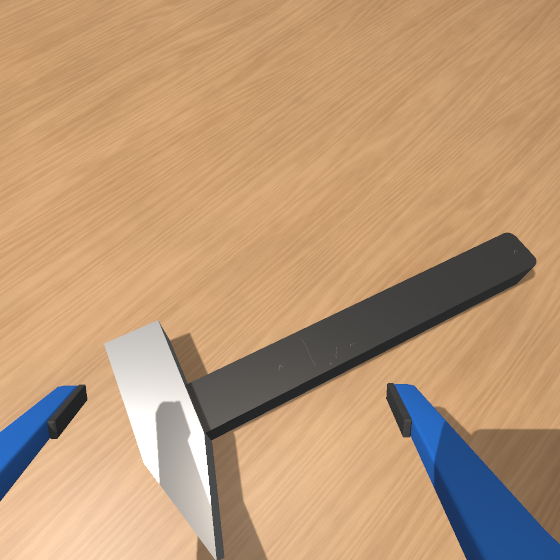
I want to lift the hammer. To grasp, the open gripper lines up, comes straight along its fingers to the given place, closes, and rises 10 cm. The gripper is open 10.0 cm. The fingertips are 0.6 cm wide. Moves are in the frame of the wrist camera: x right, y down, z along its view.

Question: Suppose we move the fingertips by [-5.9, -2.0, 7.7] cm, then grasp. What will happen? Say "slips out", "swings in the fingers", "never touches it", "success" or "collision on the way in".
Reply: slips out

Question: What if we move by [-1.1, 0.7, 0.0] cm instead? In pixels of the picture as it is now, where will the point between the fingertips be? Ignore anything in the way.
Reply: [204, 412]

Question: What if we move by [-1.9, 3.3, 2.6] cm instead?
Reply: [195, 459]

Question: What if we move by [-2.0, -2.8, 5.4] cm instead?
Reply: [204, 300]

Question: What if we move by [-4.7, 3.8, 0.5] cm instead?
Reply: [102, 498]

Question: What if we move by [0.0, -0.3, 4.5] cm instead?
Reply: [247, 357]

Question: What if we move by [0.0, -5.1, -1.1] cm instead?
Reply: [233, 235]

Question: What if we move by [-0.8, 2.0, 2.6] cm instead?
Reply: [222, 426]

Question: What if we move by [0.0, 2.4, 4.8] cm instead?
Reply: [247, 419]
